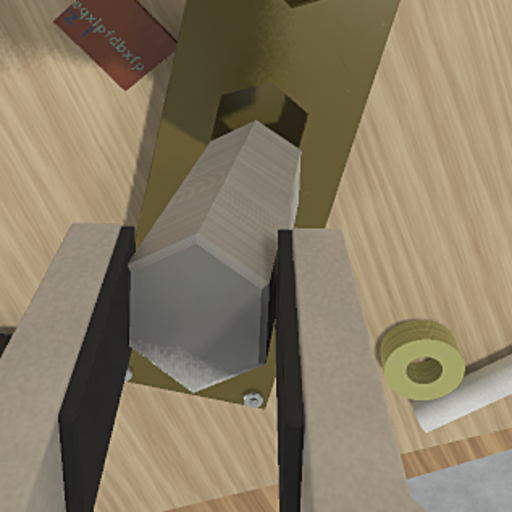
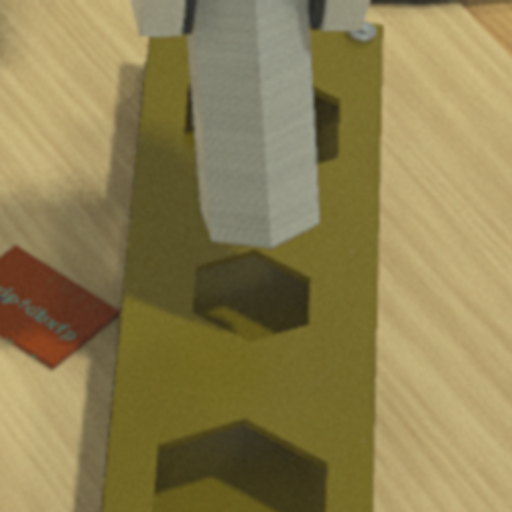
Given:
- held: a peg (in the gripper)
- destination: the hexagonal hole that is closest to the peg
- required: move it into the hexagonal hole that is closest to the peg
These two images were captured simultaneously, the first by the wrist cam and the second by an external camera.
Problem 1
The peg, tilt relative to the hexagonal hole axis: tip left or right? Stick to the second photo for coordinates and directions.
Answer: Right
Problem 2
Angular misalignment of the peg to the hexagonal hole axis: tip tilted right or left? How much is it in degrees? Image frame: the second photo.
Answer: 11 deg right
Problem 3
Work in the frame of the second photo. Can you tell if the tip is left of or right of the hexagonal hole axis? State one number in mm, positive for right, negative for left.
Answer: -1.0
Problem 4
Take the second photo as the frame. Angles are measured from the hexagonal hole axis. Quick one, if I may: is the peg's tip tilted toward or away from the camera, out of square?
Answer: Toward
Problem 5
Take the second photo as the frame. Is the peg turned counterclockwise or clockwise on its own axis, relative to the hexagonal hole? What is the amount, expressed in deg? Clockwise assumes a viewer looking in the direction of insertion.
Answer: 12 deg counterclockwise
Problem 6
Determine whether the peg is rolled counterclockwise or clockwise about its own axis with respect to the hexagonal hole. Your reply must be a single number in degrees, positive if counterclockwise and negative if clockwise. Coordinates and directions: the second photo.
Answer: 12
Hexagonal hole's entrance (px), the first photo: [259, 126]
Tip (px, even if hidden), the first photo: [254, 170]
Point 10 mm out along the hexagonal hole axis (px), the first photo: [258, 146]
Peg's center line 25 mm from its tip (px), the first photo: [236, 213]
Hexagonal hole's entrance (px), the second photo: [252, 295]
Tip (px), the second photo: [260, 219]
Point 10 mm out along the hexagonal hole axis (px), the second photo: [257, 262]
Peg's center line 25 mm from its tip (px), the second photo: [253, 118]
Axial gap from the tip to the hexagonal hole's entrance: 22.1 mm
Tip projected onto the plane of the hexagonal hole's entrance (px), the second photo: [247, 293]
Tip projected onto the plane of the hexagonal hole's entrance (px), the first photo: [256, 124]
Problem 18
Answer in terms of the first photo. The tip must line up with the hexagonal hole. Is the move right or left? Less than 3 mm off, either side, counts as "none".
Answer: none
